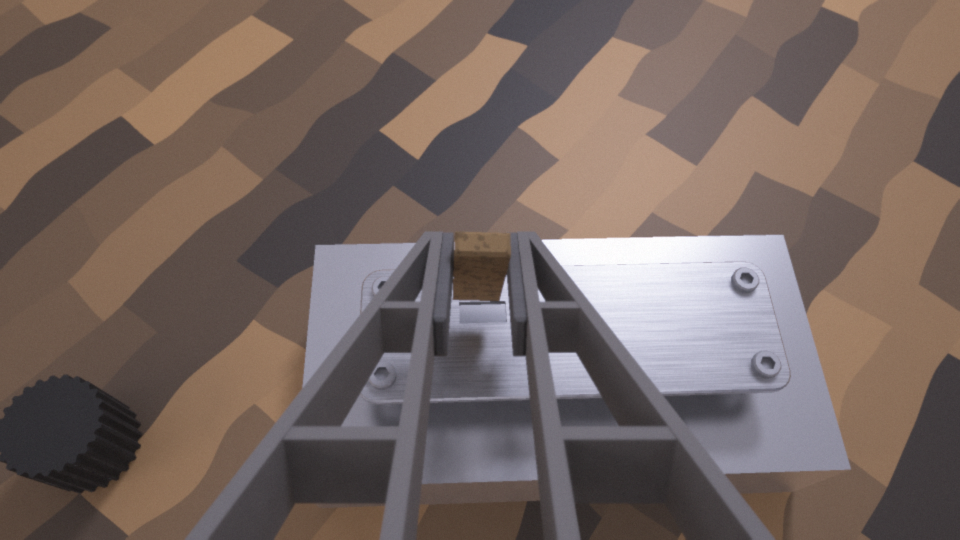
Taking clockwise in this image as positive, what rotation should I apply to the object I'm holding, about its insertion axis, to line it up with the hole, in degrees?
-2°
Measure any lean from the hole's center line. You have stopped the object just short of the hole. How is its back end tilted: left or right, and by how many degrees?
Right, 2°
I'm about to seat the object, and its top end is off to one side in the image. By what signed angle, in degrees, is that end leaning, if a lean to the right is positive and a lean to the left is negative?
2°
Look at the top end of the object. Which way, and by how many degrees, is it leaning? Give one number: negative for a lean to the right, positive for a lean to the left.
-2°
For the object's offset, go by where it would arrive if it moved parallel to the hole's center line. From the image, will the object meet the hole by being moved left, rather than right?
No
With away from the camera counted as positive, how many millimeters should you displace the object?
-0.9 mm
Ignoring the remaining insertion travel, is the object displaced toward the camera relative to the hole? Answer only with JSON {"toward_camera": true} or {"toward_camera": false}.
{"toward_camera": false}
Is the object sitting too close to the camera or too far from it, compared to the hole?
Too far
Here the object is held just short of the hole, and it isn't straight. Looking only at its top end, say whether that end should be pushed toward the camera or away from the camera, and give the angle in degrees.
Away from the camera, 8°
